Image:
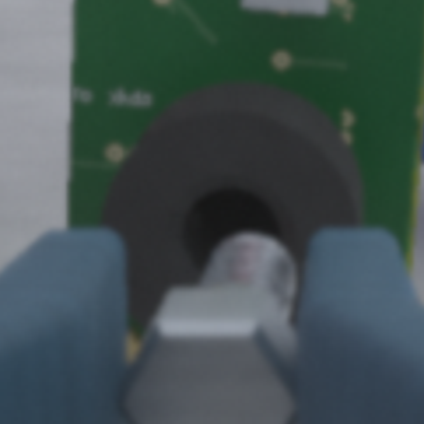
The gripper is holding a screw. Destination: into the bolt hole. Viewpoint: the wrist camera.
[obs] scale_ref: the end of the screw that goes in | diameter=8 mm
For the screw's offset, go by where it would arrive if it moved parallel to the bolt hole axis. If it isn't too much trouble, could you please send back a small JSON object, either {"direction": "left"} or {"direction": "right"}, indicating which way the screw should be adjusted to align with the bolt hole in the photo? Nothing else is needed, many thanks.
{"direction": "left"}
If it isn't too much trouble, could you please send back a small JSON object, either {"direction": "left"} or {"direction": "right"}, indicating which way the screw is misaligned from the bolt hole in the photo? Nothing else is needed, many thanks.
{"direction": "right"}
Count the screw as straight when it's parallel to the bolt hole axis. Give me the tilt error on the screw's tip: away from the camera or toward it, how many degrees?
Toward the camera, 3°
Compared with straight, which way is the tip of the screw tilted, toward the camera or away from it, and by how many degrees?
Toward the camera, 3°
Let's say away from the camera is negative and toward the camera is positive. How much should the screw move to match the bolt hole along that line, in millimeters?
-1.4 mm
